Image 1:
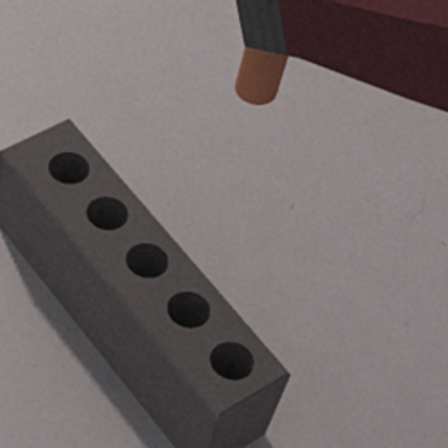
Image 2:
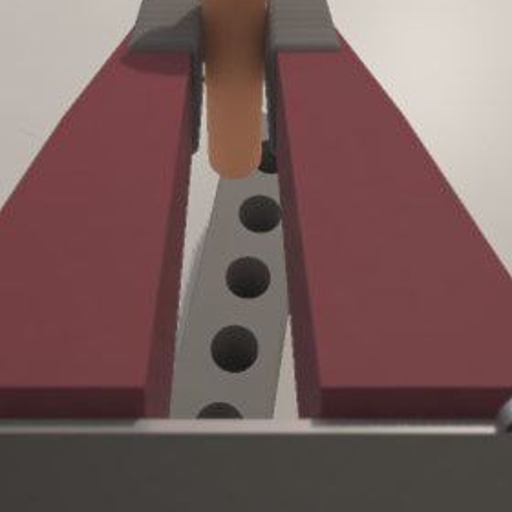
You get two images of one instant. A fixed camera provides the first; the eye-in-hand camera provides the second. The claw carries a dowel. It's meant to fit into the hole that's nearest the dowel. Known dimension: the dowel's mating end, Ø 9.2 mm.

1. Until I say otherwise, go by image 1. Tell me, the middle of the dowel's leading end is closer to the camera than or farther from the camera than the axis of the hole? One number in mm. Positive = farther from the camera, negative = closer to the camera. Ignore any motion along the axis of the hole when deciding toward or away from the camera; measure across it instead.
-0.6
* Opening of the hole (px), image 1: (188, 309)
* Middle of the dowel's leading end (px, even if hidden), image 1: (255, 92)
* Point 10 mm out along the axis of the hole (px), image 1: (194, 288)
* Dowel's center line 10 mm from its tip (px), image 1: (264, 58)
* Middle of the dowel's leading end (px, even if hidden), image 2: (234, 159)
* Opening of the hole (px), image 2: (234, 348)
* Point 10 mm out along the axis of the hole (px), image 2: (234, 331)
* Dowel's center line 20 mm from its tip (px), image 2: (234, 89)
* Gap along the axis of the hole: 85.3 mm
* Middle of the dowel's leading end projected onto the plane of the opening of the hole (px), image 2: (234, 353)
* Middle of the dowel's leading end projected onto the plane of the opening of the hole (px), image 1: (192, 312)
